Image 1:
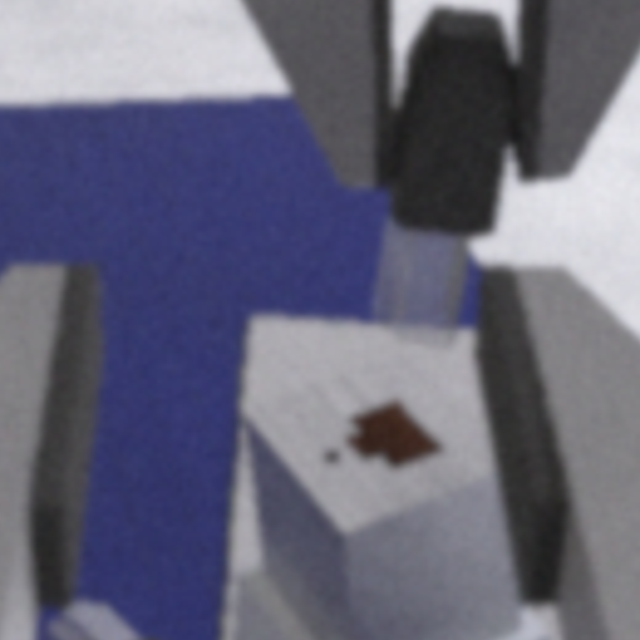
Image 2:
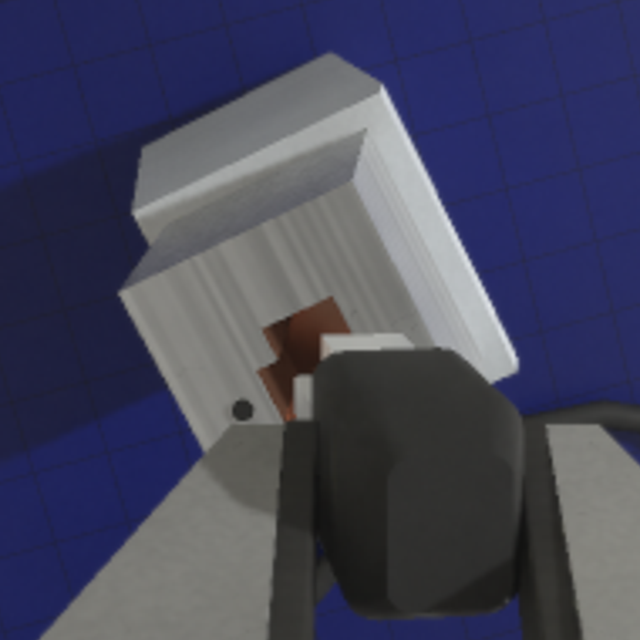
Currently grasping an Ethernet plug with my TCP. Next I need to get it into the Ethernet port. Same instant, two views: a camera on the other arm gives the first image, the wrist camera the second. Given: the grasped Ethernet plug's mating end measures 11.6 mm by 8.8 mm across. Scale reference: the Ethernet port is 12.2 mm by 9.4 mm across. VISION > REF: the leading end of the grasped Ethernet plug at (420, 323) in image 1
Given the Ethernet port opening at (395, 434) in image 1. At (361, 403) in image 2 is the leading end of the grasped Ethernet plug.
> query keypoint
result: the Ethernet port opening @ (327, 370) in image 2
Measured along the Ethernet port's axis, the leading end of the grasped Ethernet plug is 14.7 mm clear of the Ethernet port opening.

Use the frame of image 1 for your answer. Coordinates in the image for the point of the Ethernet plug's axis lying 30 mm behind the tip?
(459, 87)
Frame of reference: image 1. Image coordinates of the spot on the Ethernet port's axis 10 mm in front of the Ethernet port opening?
(390, 367)
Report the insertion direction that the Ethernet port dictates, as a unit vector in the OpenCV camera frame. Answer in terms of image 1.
[0.10, 0.87, 0.48]
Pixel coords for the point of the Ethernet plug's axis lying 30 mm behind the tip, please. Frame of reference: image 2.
(427, 500)
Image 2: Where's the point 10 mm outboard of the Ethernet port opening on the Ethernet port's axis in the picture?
(318, 405)
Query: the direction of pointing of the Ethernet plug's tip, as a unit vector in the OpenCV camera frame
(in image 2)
[-0.15, -0.16, 0.98]
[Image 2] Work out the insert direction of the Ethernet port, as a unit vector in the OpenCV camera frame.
[0.05, -0.26, 0.96]
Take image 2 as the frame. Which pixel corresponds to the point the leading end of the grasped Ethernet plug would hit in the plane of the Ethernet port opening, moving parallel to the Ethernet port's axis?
(370, 351)
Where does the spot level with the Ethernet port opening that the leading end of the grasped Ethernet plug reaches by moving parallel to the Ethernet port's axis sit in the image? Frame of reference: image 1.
(426, 422)
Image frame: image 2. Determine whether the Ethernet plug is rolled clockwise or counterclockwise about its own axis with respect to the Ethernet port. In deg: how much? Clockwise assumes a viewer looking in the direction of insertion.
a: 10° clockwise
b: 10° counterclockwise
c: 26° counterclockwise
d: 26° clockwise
d
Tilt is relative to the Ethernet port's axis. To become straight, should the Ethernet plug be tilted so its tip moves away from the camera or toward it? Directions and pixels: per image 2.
It should be tilted so its tip moves toward the camera.
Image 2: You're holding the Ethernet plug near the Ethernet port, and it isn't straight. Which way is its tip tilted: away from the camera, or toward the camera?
away
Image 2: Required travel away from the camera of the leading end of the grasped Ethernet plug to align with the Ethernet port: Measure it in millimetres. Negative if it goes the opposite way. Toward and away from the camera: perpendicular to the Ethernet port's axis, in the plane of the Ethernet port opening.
2.6
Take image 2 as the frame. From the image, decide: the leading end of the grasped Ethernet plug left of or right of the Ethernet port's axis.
right
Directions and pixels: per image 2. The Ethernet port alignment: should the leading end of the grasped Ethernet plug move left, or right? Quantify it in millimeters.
left, 3.5 mm
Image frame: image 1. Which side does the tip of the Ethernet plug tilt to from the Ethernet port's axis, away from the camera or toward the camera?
toward
